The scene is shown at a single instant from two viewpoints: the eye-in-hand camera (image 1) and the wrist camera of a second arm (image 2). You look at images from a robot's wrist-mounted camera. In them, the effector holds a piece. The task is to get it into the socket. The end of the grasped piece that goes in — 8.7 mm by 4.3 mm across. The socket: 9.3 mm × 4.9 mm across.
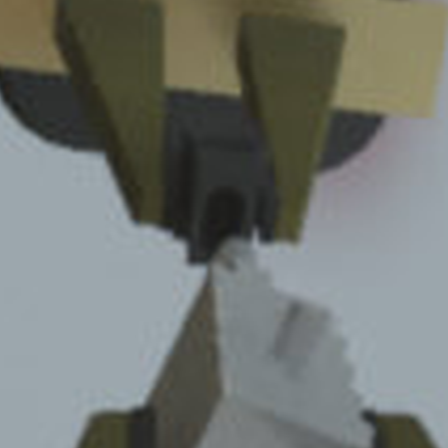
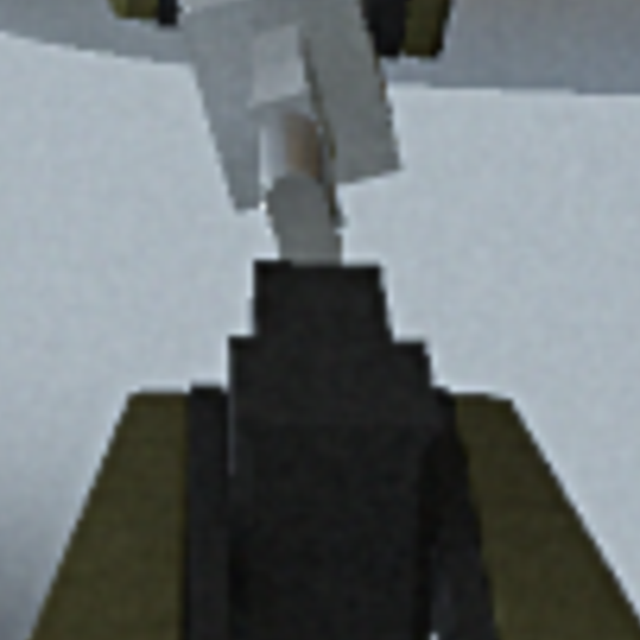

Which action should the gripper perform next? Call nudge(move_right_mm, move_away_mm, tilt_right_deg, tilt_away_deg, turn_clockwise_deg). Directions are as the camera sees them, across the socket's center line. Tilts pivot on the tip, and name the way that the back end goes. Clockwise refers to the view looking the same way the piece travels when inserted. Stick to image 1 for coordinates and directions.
nudge(0.0, 0.1, 0, 0, -16)
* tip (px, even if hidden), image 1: (228,272)
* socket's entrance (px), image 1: (222,223)
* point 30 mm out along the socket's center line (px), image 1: (233,312)
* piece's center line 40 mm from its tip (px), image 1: (246,428)
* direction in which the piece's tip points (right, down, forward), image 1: [0.00, -0.29, 0.96]
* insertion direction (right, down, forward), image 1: [0.00, -0.29, 0.96]
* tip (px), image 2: (303,229)
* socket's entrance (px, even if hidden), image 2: (313,352)
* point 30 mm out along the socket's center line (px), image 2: (297,164)
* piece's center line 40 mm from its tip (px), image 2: (285,34)
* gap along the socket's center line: 0.018 m
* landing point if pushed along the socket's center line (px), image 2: (313,351)
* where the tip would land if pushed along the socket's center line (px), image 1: (222,222)
